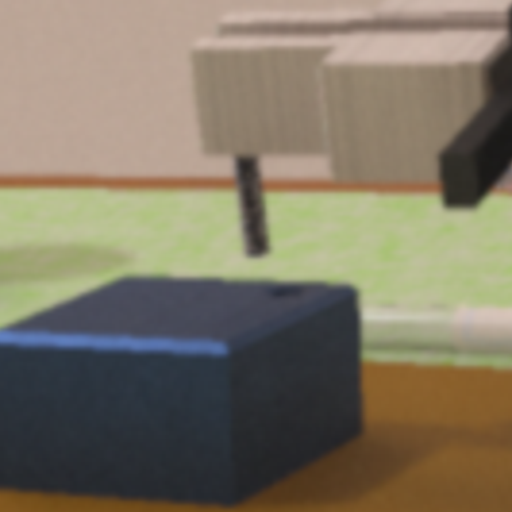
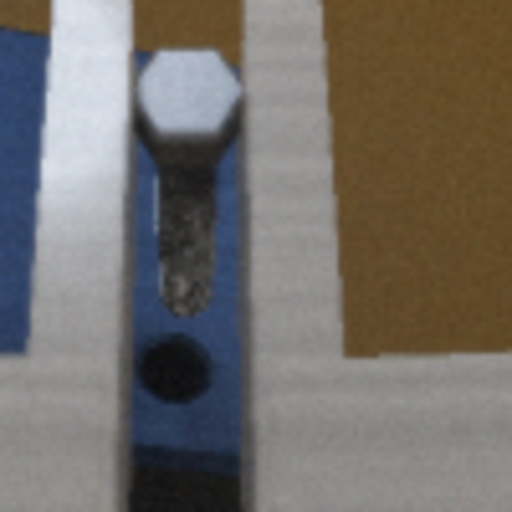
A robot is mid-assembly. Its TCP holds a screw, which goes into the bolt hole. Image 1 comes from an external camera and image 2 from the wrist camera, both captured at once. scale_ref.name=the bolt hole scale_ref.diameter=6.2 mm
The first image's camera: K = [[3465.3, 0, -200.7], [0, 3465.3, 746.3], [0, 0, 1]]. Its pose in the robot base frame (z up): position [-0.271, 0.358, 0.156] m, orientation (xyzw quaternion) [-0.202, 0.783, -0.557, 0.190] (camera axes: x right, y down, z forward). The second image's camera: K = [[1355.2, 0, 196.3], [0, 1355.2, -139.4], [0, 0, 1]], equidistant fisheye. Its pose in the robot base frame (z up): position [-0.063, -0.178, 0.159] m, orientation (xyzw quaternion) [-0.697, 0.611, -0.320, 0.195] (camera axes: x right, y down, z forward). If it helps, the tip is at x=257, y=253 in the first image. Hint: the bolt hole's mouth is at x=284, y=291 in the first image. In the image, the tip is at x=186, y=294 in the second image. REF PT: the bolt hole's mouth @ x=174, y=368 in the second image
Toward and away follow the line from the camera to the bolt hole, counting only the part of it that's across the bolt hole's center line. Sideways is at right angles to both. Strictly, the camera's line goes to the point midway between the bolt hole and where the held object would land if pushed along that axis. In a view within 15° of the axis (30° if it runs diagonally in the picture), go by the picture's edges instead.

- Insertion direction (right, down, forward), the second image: [-0.21, 0.66, 0.72]
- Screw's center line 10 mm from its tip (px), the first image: x=250, y=200
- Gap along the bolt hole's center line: 6.7 mm
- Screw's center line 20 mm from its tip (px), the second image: x=186, y=191

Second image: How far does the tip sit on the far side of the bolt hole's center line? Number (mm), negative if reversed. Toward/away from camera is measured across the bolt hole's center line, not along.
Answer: 4.2

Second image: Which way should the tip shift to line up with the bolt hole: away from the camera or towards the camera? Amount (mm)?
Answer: 4.2 mm towards
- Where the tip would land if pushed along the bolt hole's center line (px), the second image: x=172, y=322
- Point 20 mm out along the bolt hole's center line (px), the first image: x=281, y=178

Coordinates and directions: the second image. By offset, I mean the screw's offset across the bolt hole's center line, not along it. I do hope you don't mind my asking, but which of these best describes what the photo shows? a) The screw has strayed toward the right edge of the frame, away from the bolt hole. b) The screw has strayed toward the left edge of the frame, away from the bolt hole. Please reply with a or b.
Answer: b

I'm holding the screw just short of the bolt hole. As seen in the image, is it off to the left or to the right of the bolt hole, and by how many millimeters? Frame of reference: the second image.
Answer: To the left, 2.3 mm
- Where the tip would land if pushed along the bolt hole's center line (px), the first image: x=258, y=291

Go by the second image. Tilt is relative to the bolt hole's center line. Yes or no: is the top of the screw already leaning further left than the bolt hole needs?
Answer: yes

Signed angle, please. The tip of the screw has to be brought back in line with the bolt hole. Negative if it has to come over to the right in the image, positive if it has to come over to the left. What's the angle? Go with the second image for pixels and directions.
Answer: 11°
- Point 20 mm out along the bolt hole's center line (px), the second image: x=221, y=283

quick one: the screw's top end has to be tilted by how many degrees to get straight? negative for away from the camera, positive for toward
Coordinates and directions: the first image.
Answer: -10°

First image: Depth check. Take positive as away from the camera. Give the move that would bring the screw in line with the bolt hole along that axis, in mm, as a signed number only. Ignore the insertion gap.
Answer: -1.6

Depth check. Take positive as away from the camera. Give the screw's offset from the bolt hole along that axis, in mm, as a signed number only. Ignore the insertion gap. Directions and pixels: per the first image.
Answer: +1.6
